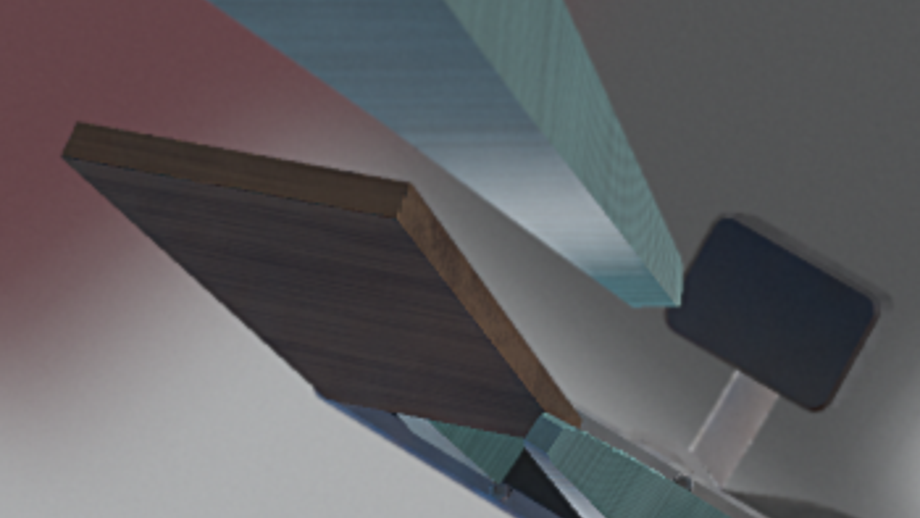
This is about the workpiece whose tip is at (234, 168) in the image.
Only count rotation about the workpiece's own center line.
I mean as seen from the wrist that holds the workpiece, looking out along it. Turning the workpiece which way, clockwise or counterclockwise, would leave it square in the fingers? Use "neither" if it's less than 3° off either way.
counterclockwise
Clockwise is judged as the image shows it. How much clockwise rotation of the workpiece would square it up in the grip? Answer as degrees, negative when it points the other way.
18
